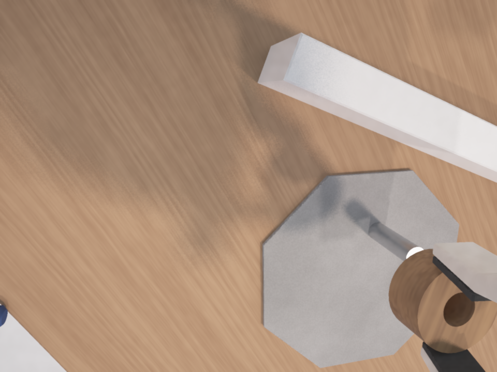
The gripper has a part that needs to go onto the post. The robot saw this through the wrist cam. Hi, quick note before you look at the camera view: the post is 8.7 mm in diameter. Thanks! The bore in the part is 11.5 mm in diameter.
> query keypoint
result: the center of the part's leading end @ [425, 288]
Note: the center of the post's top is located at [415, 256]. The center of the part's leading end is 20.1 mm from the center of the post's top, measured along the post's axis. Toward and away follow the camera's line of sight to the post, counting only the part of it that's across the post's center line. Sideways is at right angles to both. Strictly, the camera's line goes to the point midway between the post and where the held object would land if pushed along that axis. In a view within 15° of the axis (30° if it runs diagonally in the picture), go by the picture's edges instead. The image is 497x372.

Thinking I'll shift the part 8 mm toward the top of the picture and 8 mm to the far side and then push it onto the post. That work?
Not yet. Swing the part's back end 4 degrees toward the bottom of the picture and 4 degrees to the far side, pivoting on its leading end. Then make that move, and push it straight on.
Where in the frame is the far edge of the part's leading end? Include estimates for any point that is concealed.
[452, 307]
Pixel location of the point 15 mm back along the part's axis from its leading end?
[458, 309]
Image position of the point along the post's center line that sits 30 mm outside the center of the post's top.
[474, 296]
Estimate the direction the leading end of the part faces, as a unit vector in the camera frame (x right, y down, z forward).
[-0.21, -0.15, 0.97]
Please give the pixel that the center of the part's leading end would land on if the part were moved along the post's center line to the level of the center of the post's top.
[392, 262]
